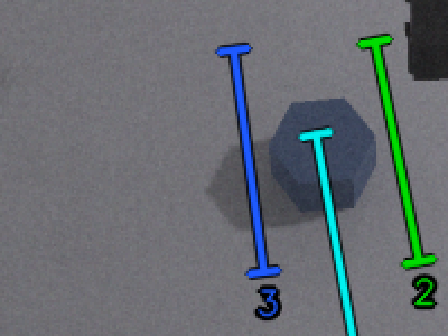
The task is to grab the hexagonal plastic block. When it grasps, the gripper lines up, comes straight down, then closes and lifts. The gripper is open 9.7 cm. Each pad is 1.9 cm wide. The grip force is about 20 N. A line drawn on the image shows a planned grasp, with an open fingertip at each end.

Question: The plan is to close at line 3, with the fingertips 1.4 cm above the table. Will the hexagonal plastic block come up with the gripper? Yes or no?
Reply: No
